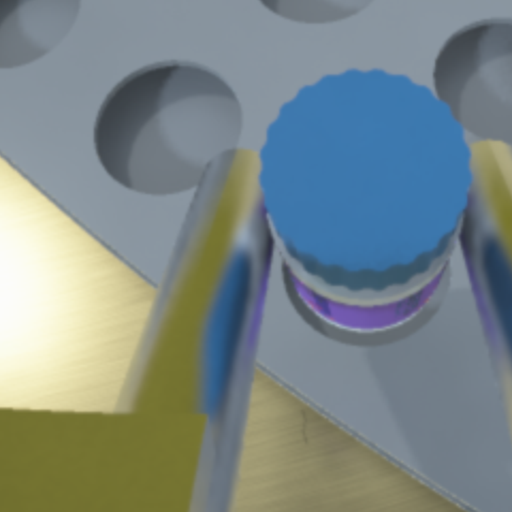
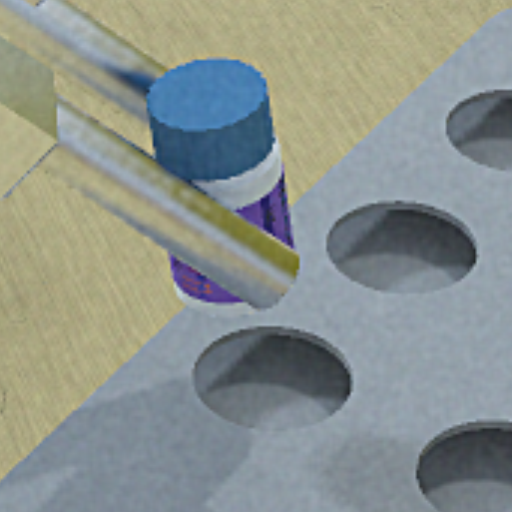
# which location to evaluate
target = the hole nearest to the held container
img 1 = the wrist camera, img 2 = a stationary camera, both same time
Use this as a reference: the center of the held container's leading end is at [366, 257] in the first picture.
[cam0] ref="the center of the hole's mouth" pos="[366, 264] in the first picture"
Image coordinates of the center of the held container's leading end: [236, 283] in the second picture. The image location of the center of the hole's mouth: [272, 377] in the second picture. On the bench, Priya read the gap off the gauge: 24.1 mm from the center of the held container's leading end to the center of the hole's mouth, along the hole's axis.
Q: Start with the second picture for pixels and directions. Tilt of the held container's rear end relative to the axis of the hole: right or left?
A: Left
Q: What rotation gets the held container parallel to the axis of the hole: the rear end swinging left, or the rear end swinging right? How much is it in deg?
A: 8.1 deg right
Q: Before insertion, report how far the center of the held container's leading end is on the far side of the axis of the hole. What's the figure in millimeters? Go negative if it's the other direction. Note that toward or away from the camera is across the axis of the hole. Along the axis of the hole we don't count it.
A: -0.8
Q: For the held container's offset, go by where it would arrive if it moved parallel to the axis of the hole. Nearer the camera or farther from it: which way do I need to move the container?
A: Farther from it.
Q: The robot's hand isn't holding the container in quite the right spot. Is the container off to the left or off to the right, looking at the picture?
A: It's off to the left.
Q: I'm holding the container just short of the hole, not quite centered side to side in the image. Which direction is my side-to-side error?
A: Leftward.
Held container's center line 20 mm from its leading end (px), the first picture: [365, 226]
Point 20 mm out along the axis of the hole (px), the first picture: [365, 223]
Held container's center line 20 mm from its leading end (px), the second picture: [223, 203]
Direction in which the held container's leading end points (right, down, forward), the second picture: [0.13, 0.84, 0.52]
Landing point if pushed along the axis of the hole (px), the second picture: [234, 378]
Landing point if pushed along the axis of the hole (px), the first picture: [367, 303]
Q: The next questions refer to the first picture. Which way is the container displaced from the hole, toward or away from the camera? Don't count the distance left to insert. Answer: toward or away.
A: toward
